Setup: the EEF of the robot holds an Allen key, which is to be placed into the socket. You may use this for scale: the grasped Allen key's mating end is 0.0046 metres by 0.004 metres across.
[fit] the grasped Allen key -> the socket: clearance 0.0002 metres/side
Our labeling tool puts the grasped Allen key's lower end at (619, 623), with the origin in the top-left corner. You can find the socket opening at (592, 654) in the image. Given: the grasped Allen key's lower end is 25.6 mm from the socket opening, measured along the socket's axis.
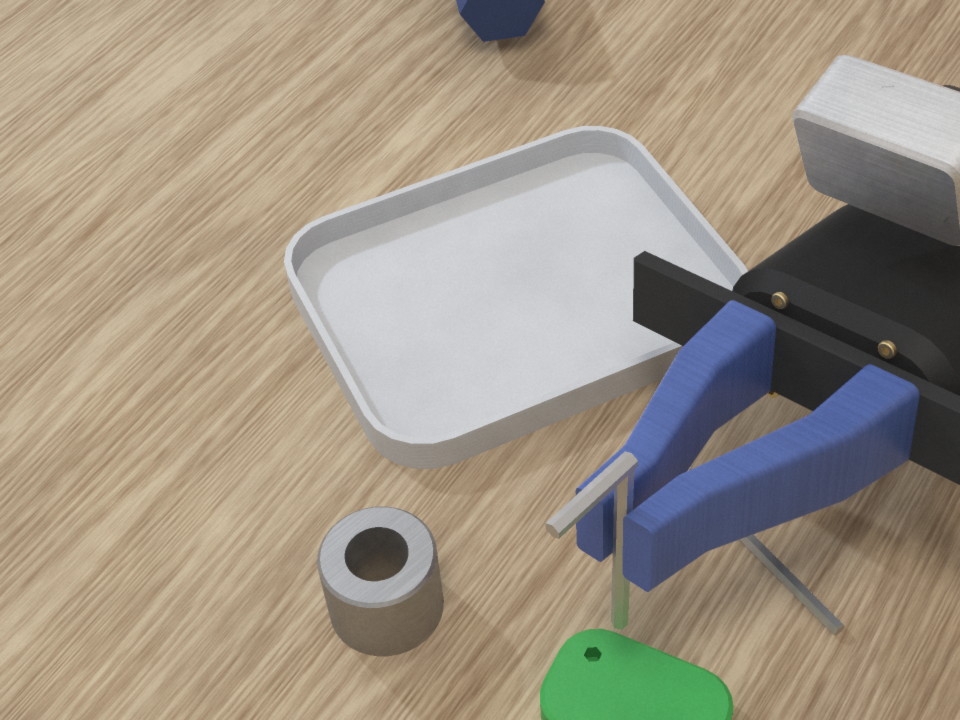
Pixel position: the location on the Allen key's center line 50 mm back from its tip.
(623, 515)
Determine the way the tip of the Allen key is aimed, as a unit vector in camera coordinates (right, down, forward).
[0.05, 0.65, 0.76]
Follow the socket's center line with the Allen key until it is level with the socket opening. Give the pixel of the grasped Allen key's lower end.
(617, 670)
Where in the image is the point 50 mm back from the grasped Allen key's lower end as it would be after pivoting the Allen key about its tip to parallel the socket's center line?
(623, 515)
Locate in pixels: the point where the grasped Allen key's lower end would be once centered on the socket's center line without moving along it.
(593, 606)
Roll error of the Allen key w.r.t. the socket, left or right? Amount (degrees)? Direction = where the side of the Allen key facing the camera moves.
left, 17°
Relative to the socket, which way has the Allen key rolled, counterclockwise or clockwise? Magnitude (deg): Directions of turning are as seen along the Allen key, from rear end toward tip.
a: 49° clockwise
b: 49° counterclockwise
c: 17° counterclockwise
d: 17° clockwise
d
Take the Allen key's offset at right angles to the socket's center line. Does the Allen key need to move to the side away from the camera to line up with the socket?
Yes
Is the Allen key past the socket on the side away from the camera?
No
